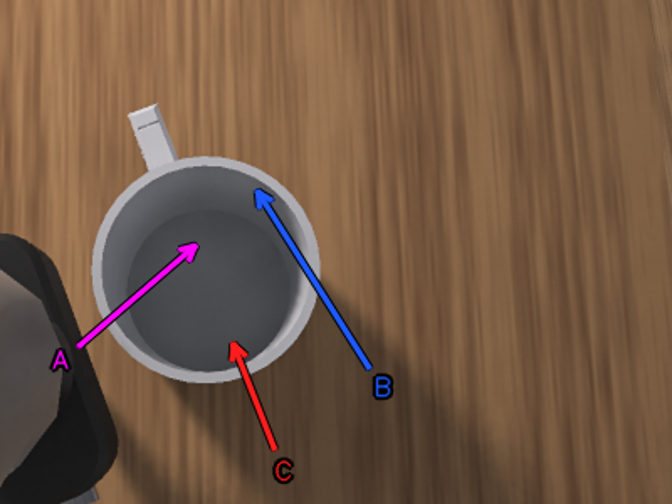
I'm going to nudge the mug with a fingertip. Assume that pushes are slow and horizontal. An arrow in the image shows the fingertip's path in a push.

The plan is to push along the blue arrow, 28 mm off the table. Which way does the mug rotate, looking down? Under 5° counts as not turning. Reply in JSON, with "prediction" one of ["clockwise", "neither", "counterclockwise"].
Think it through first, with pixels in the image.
The push goes from (368, 367) to (258, 192).
In the image, it goes mostly up.
The center of mass is at (202, 269).
The push's line passes right of the center of mass.
Pushing up, right of the center of mass, turns it counterclockwise.
Answer: {"prediction": "counterclockwise"}
